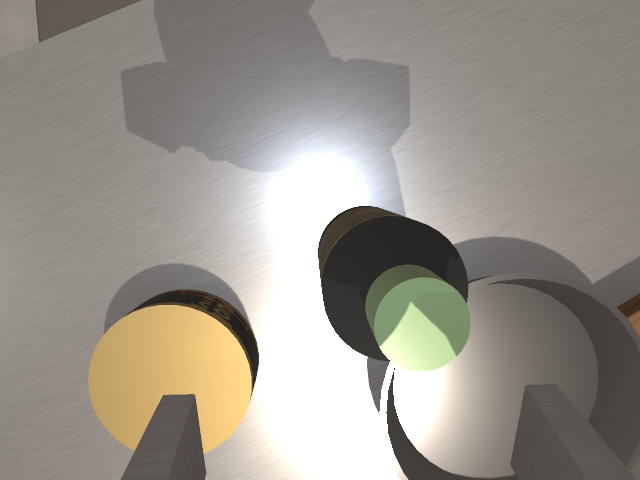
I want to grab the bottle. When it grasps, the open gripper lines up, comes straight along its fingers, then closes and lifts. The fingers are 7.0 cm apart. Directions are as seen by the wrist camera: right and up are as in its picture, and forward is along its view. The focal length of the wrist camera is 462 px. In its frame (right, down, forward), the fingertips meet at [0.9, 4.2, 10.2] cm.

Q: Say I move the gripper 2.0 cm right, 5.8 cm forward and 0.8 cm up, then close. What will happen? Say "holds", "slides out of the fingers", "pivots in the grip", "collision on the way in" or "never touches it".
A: holds
